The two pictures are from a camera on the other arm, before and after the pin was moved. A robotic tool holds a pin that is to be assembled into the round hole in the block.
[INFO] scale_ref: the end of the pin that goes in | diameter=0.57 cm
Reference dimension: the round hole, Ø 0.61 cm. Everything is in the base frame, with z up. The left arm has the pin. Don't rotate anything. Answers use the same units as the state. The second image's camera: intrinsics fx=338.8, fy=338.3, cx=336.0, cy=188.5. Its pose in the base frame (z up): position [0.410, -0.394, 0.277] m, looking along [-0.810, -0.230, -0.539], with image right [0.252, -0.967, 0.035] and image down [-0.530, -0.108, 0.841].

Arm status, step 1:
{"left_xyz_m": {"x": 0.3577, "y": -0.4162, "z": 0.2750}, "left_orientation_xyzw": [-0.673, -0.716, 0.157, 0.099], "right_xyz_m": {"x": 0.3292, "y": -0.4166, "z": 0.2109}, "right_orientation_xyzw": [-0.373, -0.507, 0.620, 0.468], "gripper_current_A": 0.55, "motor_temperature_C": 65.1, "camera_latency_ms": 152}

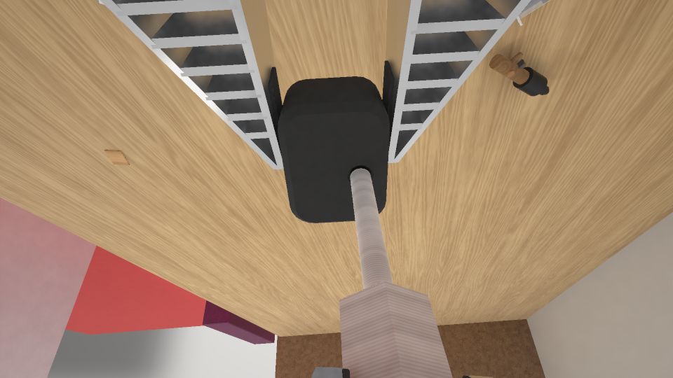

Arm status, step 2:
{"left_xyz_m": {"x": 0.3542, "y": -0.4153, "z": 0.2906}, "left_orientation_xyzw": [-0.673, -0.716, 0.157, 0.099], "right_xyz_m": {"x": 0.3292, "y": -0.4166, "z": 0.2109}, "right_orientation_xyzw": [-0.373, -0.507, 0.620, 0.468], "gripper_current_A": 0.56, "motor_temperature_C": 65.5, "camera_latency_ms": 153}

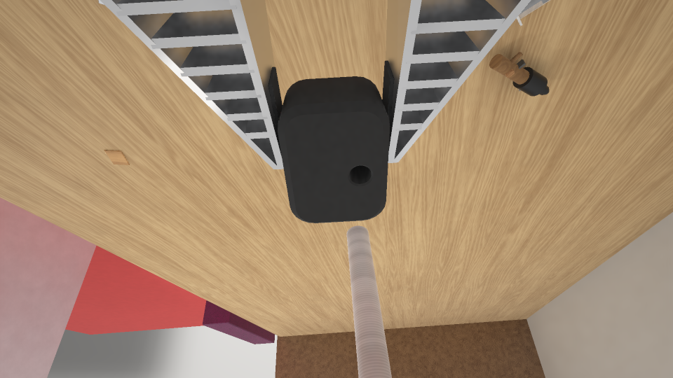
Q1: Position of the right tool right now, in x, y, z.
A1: {"x": 0.3292, "y": -0.4166, "z": 0.2109}

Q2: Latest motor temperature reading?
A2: 65.5 C
